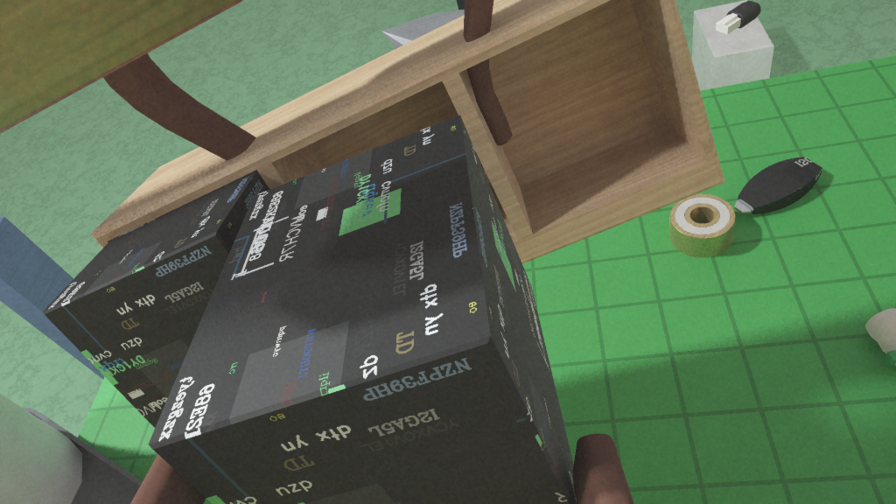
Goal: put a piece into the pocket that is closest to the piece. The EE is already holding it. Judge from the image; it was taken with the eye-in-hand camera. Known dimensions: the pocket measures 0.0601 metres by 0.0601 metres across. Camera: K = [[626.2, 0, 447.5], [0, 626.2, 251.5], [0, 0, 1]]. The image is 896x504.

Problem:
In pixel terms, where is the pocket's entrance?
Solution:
(399,203)
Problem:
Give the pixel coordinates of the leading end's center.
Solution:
(400,242)
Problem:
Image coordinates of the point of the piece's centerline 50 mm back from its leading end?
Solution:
(395,370)
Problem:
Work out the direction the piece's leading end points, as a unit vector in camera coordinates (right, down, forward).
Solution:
[-0.04, -0.58, 0.82]
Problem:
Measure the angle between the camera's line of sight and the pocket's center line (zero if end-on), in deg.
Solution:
25 degrees
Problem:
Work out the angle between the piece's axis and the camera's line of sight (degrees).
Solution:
34 degrees
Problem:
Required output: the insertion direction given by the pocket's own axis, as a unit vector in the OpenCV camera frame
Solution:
[-0.01, -0.49, 0.87]
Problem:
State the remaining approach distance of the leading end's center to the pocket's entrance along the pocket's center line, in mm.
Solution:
31 mm
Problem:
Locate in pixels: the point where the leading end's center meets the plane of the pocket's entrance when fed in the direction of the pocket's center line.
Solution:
(405,197)
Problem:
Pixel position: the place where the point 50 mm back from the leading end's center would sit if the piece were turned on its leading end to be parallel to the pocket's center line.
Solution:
(388,353)
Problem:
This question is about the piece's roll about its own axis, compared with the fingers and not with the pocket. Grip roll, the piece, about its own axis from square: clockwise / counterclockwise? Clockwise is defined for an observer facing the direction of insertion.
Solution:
counterclockwise
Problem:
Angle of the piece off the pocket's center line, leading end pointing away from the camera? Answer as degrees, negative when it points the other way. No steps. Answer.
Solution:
-5
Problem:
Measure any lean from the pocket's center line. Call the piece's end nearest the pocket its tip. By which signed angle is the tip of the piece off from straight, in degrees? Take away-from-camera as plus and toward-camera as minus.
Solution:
-5°
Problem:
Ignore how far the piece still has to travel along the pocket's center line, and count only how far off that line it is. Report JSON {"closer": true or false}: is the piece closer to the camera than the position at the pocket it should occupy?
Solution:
{"closer": true}
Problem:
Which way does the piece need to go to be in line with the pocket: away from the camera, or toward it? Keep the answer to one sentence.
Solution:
It needs to go away from the camera.
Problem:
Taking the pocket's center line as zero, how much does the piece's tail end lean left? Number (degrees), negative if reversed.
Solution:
-2
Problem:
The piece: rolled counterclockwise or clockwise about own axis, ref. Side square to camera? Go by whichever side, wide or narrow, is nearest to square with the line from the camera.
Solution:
counterclockwise
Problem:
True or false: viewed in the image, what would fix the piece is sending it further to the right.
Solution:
False
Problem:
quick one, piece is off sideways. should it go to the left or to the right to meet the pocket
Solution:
to the left
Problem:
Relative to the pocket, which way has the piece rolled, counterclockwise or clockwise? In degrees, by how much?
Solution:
clockwise, 3 degrees
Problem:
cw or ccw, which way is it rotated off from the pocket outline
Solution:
cw
